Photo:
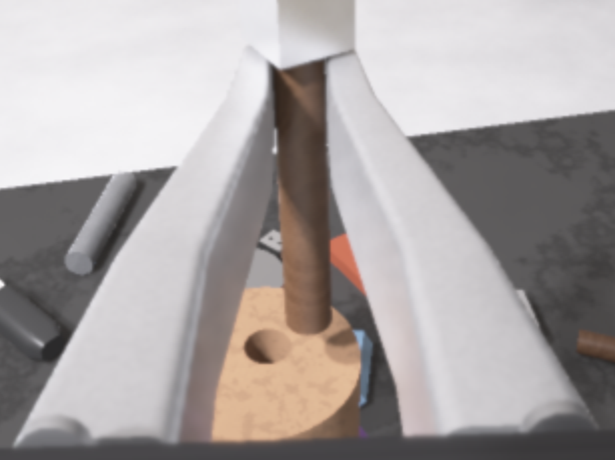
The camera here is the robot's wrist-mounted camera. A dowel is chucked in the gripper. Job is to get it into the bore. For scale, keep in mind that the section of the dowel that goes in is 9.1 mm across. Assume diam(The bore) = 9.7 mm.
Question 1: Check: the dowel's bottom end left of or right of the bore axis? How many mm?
right, 8 mm
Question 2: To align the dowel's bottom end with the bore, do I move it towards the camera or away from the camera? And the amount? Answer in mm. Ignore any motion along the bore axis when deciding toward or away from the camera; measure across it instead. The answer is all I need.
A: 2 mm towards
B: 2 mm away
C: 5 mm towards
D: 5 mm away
D
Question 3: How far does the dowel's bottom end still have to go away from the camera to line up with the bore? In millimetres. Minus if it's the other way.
5
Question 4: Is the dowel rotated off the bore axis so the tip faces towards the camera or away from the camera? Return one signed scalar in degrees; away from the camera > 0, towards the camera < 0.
-1
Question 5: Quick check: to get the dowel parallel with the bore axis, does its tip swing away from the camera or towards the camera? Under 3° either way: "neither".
neither
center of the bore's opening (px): [267, 346]
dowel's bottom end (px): [308, 318]
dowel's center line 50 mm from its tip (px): [299, 89]
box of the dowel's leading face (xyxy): [285, 302, 332, 335]
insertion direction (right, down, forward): [0.01, 0.90, 0.44]
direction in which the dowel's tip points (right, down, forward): [0.03, 0.91, 0.42]
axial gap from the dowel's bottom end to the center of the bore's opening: 12 mm
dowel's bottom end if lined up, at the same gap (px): [265, 301]
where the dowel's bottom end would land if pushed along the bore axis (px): [309, 363]
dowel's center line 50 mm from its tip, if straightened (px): [305, 92]
